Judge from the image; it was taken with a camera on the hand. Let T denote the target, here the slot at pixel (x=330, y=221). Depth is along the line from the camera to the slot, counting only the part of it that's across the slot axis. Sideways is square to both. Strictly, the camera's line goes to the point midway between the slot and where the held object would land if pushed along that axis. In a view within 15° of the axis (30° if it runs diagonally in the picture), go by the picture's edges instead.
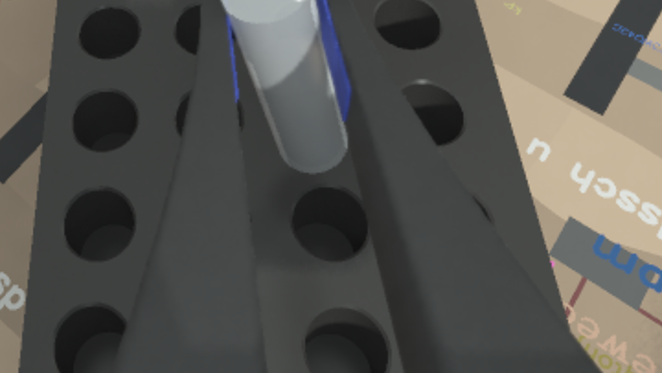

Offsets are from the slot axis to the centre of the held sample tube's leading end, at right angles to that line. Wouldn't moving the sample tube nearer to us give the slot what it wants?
Yes
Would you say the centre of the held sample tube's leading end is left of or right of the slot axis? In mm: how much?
left, 9.4 mm
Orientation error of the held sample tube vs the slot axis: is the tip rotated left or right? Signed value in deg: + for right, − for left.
12
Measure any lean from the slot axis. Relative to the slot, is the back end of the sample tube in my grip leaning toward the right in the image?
No
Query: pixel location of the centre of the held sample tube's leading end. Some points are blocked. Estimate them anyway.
[312, 142]
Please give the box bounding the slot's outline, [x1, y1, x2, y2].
[292, 186, 368, 258]
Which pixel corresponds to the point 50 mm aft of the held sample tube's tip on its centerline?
[282, 45]
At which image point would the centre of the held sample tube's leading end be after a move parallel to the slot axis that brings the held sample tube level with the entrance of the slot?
[307, 172]
